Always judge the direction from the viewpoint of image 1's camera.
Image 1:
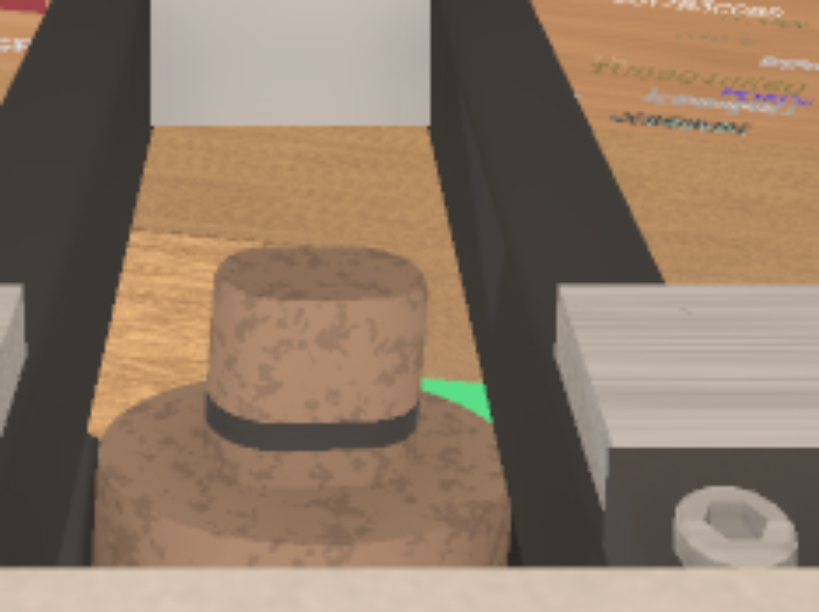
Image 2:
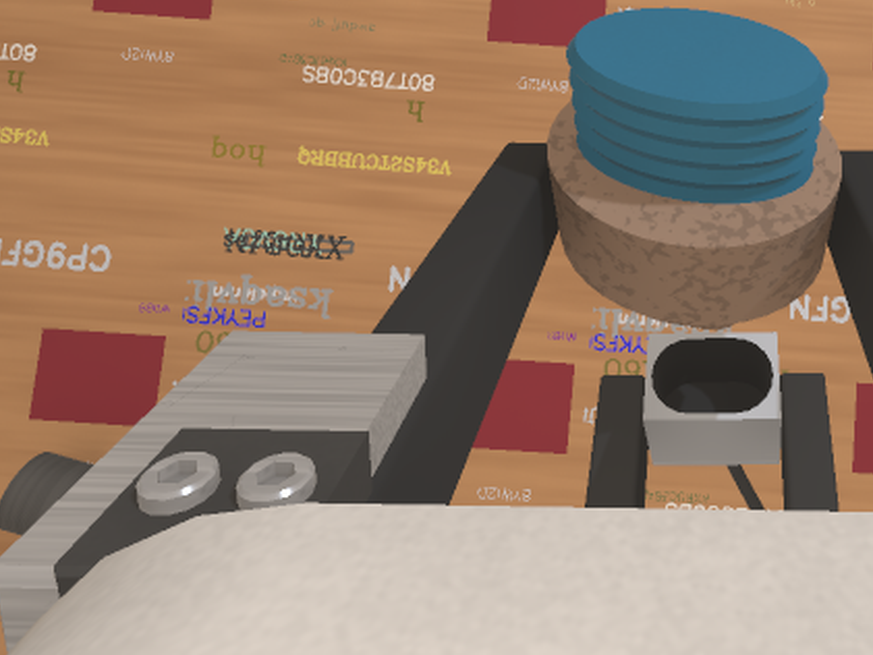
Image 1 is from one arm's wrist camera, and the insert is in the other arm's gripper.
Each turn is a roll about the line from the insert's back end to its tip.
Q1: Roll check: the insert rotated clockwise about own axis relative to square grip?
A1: No
